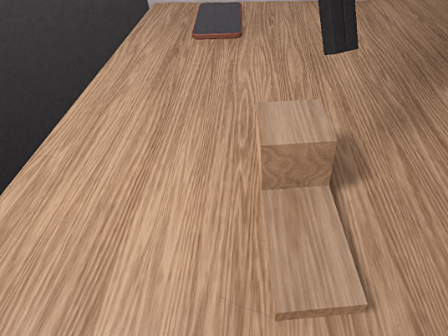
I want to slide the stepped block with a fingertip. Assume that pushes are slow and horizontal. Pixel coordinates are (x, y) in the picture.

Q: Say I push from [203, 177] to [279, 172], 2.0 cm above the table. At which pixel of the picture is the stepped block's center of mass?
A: [294, 170]

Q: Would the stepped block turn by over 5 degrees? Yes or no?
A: No
